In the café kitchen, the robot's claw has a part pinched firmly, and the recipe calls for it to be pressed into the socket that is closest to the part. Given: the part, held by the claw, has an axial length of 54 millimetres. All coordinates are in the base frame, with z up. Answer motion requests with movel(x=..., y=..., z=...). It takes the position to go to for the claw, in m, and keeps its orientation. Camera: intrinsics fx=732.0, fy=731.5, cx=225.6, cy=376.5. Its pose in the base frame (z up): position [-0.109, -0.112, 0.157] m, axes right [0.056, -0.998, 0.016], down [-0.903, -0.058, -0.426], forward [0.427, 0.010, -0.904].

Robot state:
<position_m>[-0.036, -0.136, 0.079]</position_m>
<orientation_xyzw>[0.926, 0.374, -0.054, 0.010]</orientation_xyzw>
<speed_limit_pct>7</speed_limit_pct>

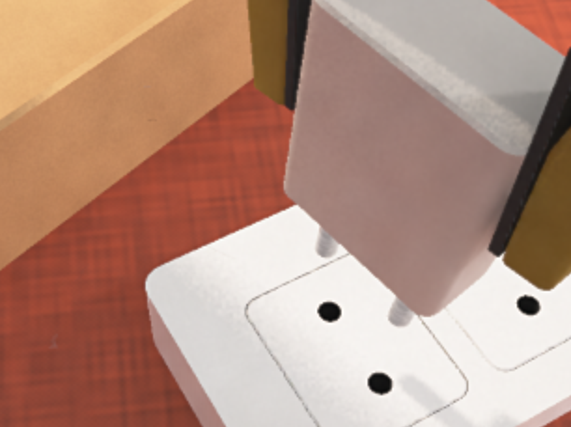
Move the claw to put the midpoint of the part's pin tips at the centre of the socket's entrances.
movel(x=-0.039, y=-0.138, z=0.059)

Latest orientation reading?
[0.926, 0.374, -0.054, 0.010]

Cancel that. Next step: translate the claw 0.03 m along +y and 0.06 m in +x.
movel(x=0.024, y=-0.106, z=0.079)
